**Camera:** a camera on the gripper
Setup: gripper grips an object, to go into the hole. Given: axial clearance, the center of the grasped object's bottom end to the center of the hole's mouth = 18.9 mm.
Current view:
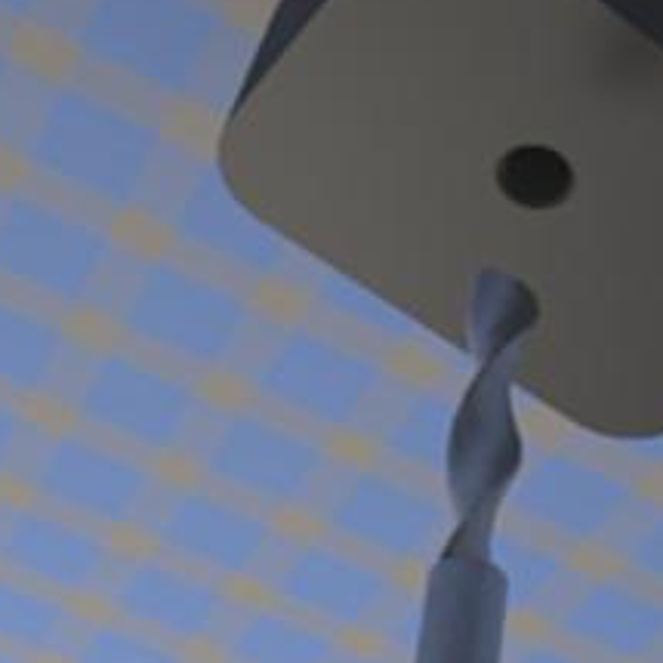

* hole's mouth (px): (535, 176)
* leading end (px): (506, 286)
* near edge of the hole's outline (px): (541, 148)
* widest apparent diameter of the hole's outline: 71 px
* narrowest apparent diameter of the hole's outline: 56 px
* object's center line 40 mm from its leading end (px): (466, 593)
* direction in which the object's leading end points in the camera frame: [0.10, -0.76, 0.65]
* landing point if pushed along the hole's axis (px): (527, 182)

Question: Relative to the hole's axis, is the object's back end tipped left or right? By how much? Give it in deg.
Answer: right, 2.9°

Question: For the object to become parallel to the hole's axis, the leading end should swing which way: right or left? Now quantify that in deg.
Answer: right, 2.9°

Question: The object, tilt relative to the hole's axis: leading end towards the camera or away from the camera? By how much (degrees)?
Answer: towards, 5.9°

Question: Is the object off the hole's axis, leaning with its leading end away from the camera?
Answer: no
